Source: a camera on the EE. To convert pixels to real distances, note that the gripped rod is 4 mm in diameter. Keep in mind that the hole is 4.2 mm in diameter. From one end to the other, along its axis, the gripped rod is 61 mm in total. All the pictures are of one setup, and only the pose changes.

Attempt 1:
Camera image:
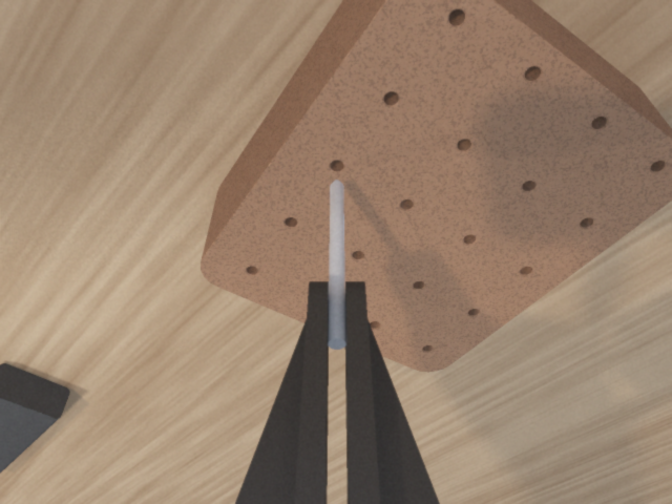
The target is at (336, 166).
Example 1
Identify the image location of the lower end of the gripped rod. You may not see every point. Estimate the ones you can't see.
(336, 181)
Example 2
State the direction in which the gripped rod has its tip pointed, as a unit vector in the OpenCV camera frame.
[0.00, -0.68, 0.73]
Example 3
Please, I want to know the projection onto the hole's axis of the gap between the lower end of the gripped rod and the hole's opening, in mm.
7.8 mm

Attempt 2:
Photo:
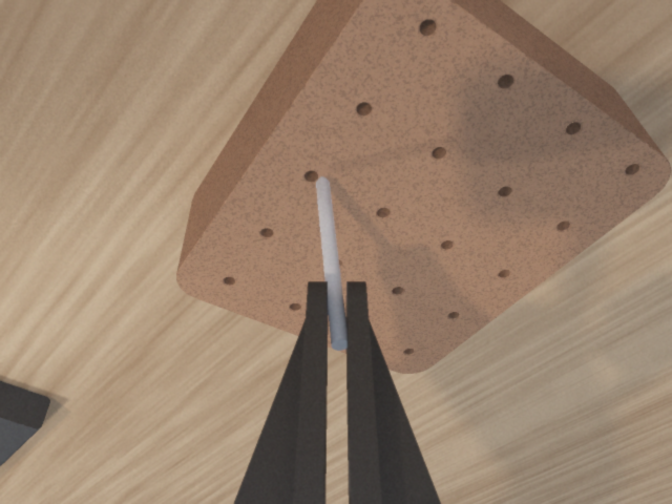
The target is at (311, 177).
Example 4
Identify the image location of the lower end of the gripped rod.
(322, 178)
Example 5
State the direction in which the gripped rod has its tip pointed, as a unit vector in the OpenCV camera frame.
[-0.08, -0.70, 0.71]
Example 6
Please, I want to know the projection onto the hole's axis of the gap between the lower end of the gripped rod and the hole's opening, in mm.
3.7 mm

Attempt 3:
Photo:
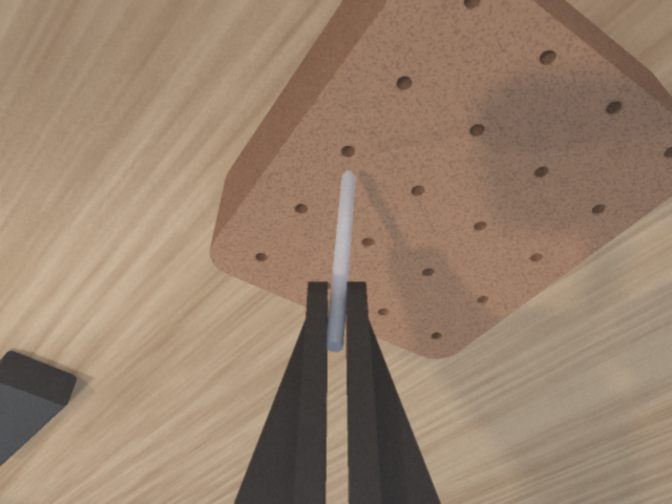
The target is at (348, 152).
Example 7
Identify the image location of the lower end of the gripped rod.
(349, 172)
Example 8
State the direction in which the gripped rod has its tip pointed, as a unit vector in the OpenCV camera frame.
[0.07, -0.74, 0.67]
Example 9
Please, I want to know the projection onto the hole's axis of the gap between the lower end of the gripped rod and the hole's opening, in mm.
9.9 mm

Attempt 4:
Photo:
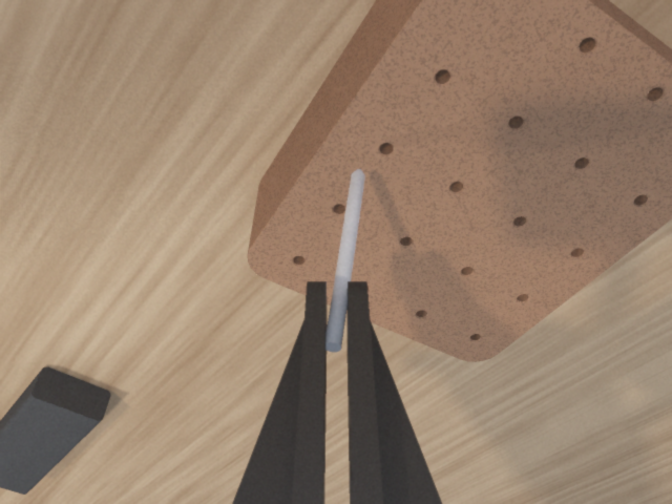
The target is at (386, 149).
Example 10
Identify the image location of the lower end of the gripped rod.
(359, 171)
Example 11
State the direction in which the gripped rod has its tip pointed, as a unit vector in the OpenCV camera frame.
[0.12, -0.74, 0.66]
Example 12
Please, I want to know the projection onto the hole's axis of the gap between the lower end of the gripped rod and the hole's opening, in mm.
10.8 mm

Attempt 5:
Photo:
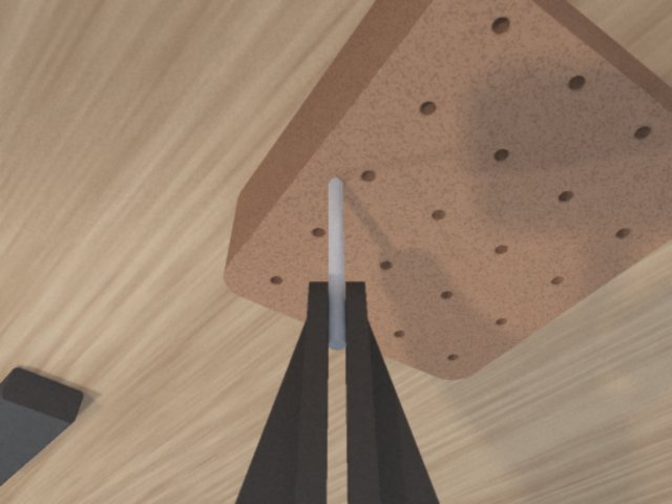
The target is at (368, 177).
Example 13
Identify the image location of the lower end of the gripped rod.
(335, 179)
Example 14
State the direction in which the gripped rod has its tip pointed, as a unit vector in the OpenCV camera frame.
[-0.01, -0.70, 0.71]
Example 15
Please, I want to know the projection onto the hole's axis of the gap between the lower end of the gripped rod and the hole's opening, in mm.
0.8 mm

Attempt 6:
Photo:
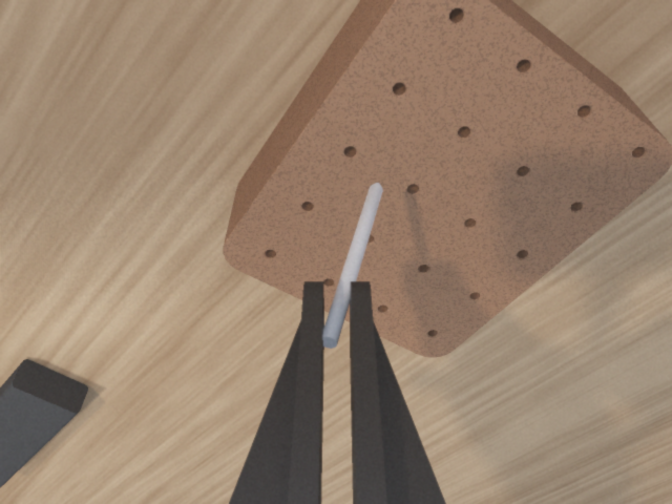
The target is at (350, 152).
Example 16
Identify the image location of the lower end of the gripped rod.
(377, 184)
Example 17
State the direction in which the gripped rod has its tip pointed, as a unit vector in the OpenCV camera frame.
[0.23, -0.66, 0.71]
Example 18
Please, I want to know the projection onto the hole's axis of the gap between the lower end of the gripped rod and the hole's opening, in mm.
29.9 mm

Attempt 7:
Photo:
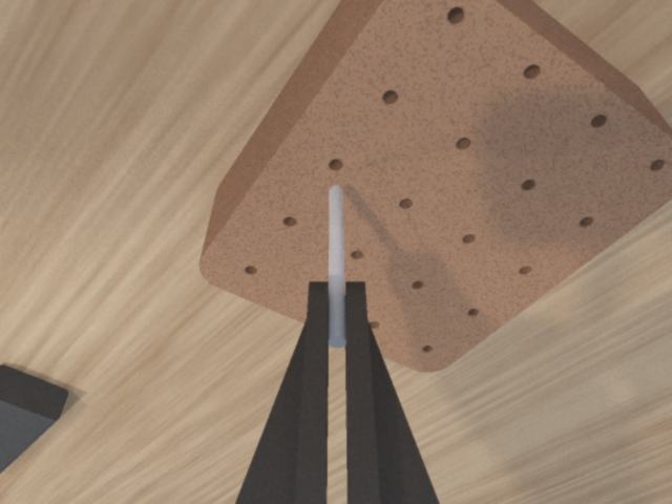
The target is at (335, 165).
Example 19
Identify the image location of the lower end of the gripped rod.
(335, 187)
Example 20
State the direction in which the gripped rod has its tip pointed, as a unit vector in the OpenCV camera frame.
[-0.01, -0.65, 0.76]
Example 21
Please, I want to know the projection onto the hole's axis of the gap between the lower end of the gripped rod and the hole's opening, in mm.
7.7 mm

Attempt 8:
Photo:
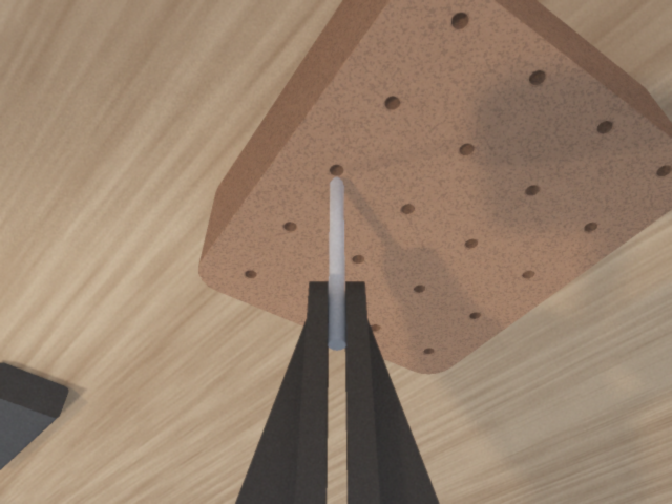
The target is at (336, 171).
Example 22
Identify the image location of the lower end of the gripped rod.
(336, 179)
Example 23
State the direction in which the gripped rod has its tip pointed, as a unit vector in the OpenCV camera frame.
[0.00, -0.70, 0.71]
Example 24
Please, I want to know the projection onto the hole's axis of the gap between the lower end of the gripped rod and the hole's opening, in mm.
3.9 mm
